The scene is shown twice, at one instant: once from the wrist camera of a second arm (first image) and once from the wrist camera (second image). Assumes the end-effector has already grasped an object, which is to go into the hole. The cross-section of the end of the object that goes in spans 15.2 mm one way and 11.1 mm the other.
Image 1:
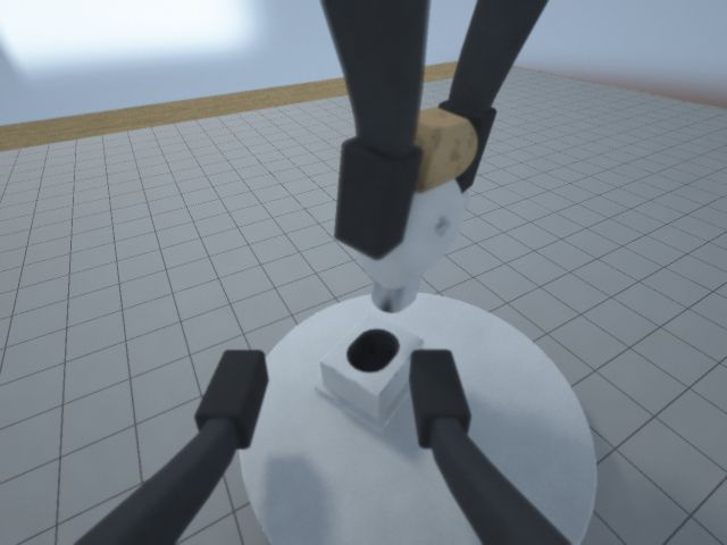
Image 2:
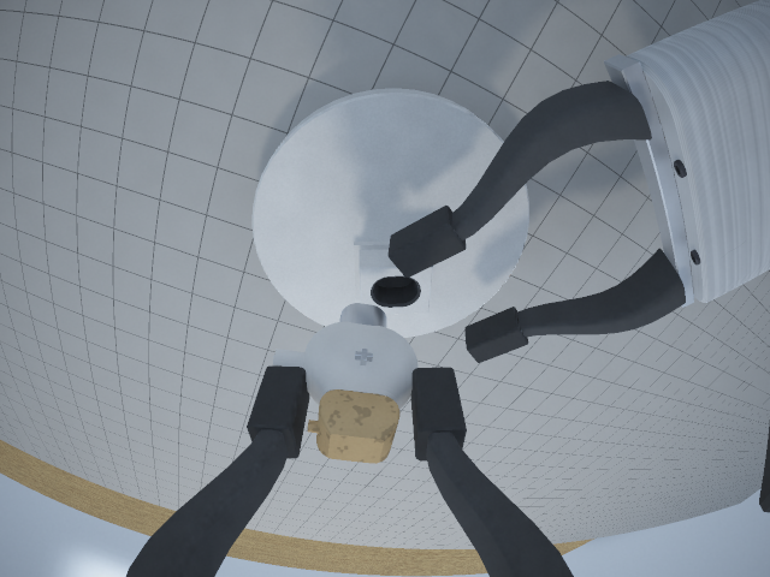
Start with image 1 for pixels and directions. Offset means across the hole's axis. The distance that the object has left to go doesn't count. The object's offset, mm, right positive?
5.8 mm
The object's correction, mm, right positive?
-5.8 mm
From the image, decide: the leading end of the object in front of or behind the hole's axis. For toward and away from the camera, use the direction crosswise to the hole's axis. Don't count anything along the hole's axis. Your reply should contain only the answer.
Behind
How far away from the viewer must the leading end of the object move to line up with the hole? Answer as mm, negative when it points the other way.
-9.9
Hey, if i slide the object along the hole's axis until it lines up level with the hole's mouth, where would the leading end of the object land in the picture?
(392,326)
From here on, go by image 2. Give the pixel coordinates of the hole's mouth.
(395,292)
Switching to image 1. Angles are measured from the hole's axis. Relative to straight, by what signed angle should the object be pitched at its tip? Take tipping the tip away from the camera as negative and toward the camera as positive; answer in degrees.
+2°
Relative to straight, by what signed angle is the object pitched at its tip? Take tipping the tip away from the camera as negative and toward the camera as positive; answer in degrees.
-2°
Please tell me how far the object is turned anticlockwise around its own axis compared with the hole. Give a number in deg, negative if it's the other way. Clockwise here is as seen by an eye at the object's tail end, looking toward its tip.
-9
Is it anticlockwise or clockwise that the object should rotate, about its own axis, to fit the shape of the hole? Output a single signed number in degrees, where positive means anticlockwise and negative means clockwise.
9
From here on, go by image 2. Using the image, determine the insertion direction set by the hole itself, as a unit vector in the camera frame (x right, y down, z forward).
[-0.05, -0.60, 0.80]
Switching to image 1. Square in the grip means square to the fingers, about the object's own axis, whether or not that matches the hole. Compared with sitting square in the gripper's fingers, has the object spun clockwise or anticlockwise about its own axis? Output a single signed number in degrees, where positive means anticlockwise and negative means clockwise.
-9
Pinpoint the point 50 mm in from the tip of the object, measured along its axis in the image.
(432,134)
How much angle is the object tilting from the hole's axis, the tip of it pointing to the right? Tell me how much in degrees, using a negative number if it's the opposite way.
-8
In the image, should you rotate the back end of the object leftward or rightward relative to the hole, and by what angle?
Leftward, 8°
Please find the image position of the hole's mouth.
(373,349)
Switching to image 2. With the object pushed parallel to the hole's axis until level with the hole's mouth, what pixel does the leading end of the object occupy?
(363,294)
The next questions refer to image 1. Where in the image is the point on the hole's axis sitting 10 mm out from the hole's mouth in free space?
(373,326)
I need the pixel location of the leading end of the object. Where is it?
(393,297)
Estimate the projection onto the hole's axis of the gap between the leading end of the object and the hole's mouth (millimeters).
12.5 mm
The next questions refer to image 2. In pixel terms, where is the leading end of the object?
(363,317)
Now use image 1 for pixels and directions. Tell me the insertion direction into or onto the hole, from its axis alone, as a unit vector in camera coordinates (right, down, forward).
[0.02, 0.78, 0.62]
